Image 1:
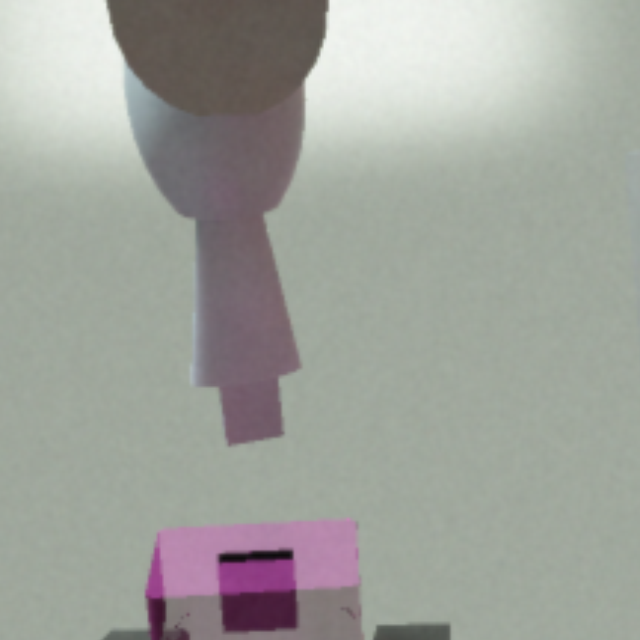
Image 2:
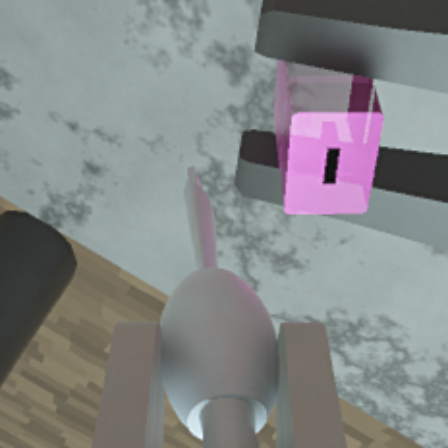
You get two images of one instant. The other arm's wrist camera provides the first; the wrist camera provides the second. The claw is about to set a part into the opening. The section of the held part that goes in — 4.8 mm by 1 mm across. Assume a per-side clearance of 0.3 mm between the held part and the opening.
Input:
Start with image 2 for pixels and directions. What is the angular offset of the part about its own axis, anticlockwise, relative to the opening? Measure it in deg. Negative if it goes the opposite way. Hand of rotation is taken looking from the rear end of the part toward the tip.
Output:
14
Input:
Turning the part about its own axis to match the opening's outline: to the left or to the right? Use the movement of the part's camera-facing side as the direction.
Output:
Right
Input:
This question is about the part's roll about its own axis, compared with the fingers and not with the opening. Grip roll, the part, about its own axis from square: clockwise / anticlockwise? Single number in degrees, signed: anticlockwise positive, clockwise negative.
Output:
14
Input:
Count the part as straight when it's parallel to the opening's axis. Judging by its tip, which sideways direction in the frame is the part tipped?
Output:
Left
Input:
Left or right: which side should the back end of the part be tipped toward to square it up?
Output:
Left
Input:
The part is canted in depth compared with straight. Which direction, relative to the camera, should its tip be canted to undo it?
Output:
Away from the camera
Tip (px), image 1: (254, 438)
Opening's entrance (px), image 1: (255, 556)
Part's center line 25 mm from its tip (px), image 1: (221, 139)
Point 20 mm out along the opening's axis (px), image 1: (233, 291)
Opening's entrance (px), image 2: (331, 166)
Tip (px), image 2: (195, 181)
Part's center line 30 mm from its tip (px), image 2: (220, 364)
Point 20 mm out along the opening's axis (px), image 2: (351, 273)
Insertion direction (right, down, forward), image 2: [-0.02, -0.77, 0.63]
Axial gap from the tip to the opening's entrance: 2 mm
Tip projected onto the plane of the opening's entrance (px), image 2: (195, 171)
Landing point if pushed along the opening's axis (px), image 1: (256, 462)
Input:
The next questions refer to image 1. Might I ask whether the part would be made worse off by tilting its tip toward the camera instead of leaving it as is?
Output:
No
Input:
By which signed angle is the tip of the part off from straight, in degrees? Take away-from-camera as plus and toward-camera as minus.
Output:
+5°
